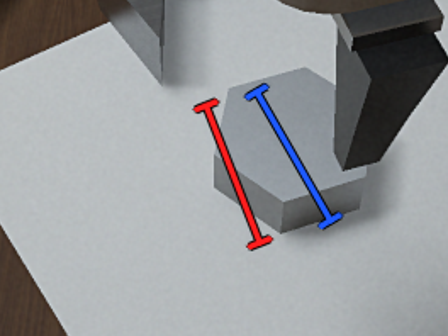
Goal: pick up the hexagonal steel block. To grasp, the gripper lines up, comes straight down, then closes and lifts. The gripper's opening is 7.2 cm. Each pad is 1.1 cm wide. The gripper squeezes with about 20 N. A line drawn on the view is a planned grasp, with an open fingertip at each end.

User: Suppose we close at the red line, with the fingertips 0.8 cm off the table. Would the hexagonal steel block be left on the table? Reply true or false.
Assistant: true
